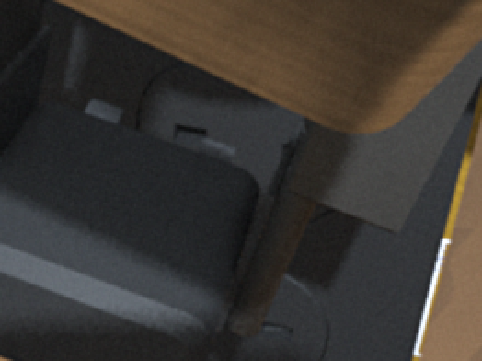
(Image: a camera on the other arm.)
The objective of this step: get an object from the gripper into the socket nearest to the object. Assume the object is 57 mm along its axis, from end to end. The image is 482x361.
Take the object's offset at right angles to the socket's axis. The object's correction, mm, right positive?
15.2 mm
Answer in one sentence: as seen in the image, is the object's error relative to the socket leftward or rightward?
Its error is leftward.
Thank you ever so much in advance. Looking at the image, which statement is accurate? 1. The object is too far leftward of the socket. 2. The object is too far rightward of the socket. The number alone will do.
1
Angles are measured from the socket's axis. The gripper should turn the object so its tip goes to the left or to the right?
So the tip goes to the right.
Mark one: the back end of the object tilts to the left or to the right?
right
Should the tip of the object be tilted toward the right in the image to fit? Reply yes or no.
yes
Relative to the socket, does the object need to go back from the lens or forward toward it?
Back from the lens, 3.5 mm.
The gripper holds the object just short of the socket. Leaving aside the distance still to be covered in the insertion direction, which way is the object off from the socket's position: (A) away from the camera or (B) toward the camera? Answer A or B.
B
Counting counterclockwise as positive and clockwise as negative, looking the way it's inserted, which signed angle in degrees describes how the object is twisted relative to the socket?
-13°
